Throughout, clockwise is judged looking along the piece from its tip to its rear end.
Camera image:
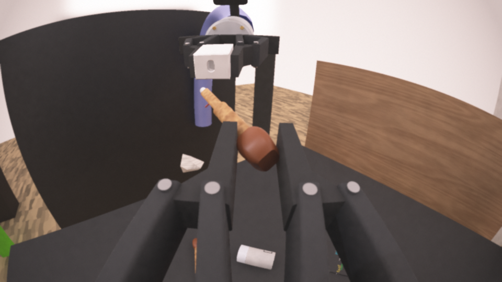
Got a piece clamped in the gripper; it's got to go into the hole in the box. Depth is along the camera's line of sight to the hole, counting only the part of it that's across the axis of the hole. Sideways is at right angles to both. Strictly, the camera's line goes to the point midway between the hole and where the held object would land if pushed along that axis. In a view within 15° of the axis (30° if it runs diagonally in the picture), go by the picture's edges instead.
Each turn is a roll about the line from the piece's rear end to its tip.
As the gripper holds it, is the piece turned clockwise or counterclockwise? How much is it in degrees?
clockwise, 30°

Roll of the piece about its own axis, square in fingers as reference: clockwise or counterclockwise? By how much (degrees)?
clockwise, 30°
